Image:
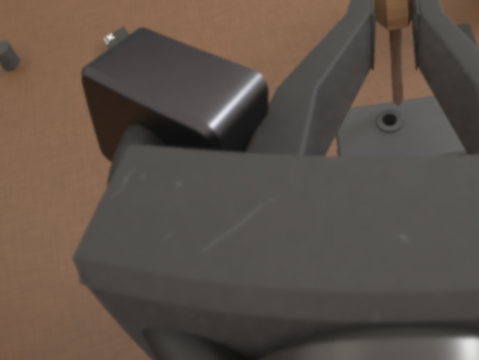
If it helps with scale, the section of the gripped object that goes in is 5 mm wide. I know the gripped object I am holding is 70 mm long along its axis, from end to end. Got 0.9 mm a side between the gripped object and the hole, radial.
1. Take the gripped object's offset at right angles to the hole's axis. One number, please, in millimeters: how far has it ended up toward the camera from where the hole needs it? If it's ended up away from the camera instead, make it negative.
-7.9 mm

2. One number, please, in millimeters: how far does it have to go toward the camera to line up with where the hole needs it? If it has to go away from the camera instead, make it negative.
+7.9 mm

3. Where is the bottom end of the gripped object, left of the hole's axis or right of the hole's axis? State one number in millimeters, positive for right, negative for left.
3.8

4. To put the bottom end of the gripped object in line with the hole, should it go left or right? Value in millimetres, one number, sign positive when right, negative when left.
-3.8
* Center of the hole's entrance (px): (389, 119)
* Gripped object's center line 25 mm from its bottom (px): (396, 68)
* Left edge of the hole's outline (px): (382, 119)
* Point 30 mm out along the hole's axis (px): (389, 77)
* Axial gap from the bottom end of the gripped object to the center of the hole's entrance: 1.2 mm
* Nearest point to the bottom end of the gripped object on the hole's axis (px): (389, 118)
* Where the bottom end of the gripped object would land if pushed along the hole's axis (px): (398, 105)
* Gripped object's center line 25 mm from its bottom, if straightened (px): (398, 69)
